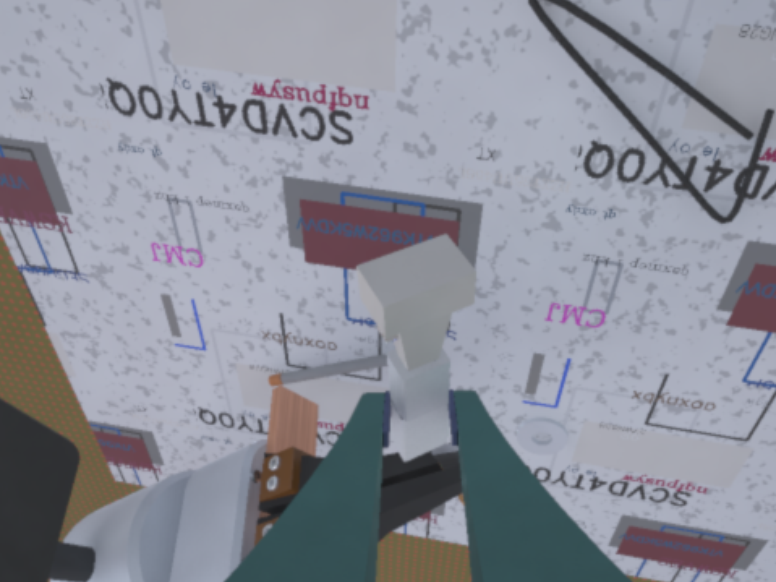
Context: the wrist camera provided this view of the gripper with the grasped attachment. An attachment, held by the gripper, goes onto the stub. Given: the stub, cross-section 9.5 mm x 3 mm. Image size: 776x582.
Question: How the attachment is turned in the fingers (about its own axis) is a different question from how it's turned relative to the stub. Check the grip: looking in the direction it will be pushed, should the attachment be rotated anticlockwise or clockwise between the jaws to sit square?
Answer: It should be rotated clockwise between the jaws.
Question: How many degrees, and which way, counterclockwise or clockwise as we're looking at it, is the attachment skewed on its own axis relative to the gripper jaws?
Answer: 26 degrees counterclockwise
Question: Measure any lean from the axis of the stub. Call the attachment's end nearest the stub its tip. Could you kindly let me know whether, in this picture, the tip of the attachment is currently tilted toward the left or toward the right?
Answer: The tip is tilted toward the left.
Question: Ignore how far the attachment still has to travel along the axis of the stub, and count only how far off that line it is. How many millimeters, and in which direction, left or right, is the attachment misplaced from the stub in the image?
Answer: 5.9 mm, left
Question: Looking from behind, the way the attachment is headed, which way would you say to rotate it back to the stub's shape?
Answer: Clockwise.
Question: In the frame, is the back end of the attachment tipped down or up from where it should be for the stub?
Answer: up
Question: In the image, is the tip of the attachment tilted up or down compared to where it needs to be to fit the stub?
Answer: down
